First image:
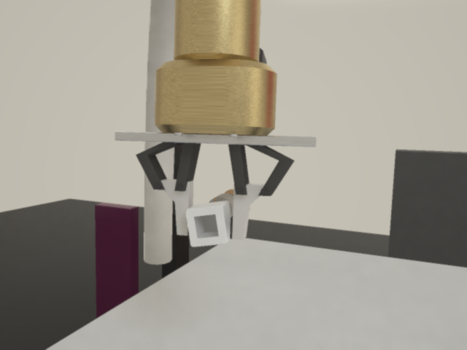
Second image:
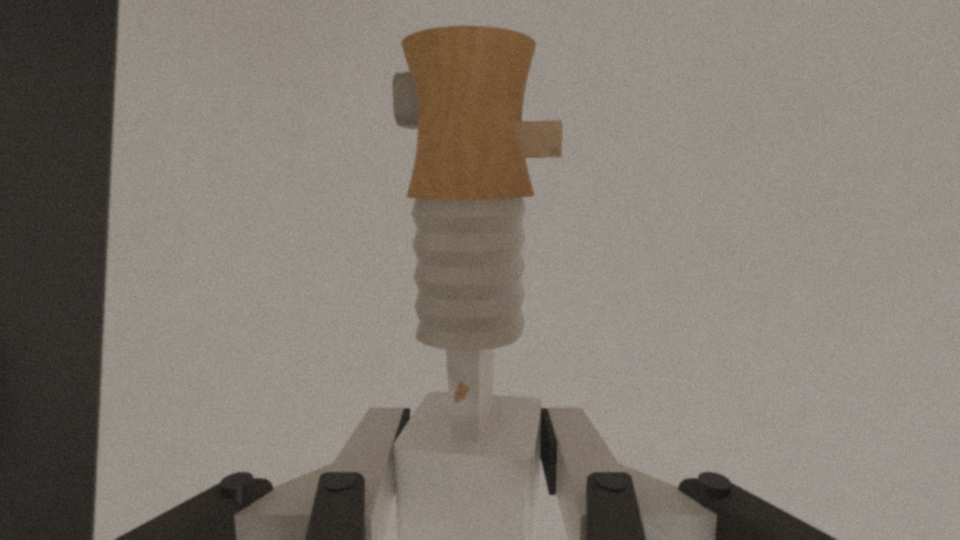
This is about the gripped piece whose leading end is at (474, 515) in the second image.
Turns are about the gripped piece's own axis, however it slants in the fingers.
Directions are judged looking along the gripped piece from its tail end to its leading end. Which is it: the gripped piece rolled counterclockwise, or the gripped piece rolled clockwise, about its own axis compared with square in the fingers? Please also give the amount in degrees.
clockwise, 10°
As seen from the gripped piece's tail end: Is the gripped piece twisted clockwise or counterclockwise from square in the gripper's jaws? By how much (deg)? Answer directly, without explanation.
clockwise, 10°
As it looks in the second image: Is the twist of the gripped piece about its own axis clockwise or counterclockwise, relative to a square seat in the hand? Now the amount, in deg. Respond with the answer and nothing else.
clockwise, 10°
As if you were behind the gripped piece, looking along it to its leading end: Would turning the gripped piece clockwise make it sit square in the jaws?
no
